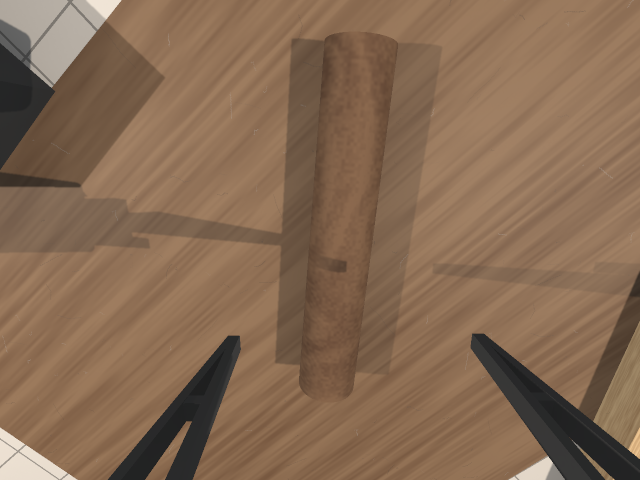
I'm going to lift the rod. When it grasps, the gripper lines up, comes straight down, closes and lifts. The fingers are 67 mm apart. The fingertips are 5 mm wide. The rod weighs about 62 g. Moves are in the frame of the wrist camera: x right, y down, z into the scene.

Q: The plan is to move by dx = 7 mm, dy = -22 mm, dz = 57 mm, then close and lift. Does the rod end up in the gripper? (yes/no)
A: yes
